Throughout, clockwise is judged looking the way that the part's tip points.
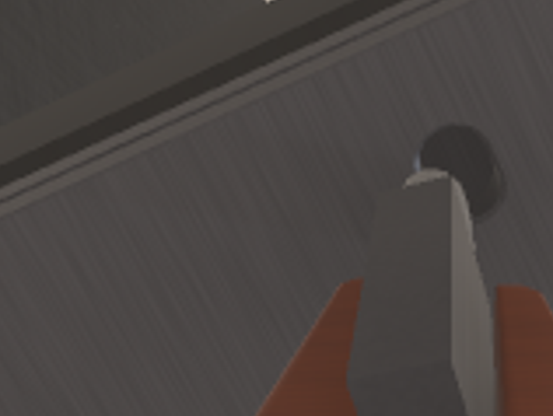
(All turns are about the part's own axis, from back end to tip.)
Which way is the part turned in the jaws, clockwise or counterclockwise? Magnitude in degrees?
17 deg counterclockwise
